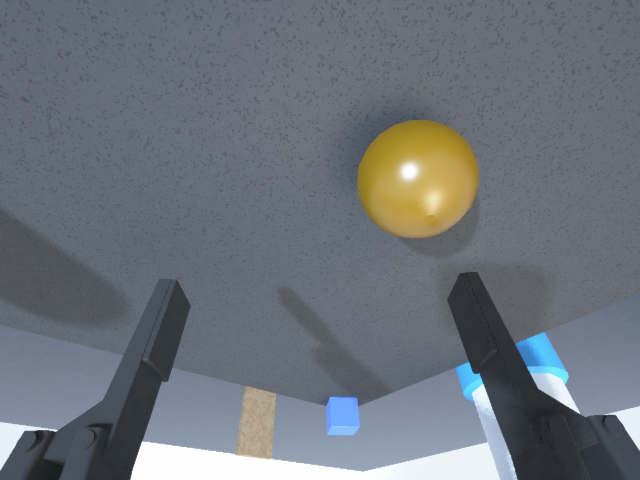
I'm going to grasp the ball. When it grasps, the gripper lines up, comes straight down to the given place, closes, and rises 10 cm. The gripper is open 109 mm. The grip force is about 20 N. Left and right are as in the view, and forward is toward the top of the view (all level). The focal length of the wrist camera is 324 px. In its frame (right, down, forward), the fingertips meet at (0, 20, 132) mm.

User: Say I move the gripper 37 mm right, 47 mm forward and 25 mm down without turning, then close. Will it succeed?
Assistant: Yes

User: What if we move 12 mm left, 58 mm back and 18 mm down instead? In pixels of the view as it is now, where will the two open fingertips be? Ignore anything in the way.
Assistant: (201, 325) and (392, 321)

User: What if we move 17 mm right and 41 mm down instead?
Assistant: (240, 223) and (460, 219)

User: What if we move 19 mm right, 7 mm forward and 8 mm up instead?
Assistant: (225, 298) and (515, 291)

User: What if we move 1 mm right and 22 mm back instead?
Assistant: (200, 320) and (439, 315)

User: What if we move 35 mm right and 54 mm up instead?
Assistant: (256, 444) and (629, 434)

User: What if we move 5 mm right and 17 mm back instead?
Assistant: (206, 314) and (452, 308)

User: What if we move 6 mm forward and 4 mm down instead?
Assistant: (183, 276) and (453, 270)

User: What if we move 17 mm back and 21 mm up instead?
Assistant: (182, 360) and (456, 354)
